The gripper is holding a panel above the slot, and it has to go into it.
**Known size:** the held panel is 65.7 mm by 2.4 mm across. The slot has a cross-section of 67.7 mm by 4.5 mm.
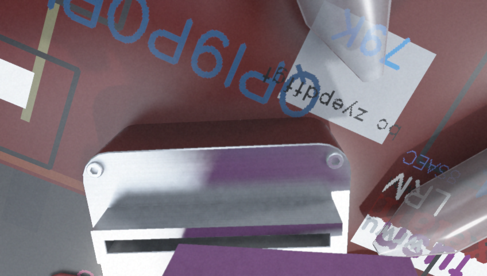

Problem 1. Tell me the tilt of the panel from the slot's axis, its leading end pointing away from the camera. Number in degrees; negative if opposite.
-1

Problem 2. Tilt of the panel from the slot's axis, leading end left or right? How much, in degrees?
7 degrees right

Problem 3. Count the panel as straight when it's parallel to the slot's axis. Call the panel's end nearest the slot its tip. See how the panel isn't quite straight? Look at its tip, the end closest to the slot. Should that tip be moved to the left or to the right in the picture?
Left

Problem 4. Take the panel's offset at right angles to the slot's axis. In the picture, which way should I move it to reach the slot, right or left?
left

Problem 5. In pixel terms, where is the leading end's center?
(288, 253)

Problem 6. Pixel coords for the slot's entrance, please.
(216, 243)

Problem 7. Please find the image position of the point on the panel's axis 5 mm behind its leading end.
(288, 264)

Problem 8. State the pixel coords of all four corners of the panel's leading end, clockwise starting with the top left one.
(180, 243), (408, 256), (407, 263), (181, 250)

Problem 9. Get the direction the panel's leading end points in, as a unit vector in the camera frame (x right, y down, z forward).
[0.15, -0.33, 0.93]

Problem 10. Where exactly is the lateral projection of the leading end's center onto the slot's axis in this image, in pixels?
(215, 253)

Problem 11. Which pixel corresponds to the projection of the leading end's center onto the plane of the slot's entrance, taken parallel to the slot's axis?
(287, 244)

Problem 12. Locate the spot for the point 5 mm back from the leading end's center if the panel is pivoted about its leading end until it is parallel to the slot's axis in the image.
(290, 264)
